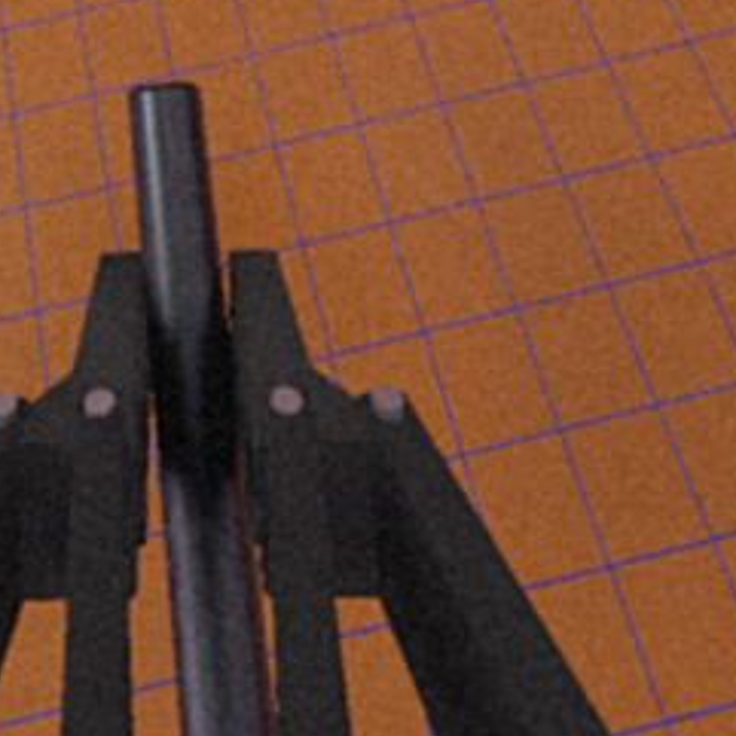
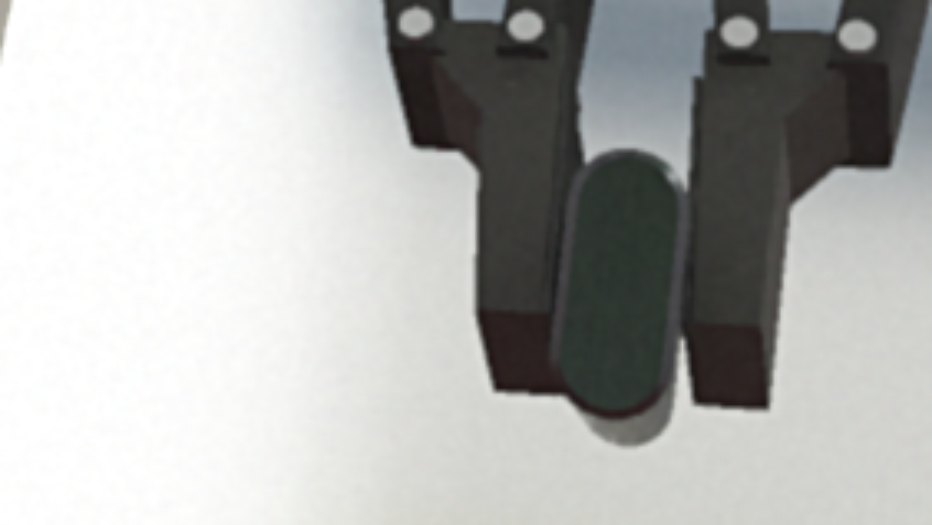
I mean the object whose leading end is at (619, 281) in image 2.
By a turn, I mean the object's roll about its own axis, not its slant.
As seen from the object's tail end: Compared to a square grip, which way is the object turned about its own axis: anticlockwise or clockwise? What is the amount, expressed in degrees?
Anticlockwise, 5°
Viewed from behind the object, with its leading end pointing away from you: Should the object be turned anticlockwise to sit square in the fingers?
No
